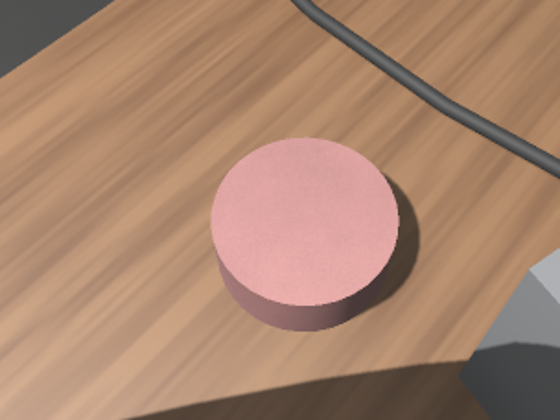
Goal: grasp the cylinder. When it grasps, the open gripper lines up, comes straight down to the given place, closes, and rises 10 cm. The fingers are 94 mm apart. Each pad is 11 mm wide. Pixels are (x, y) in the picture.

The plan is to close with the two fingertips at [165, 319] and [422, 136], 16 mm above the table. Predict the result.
It's held firmly, and lifts cleanly.
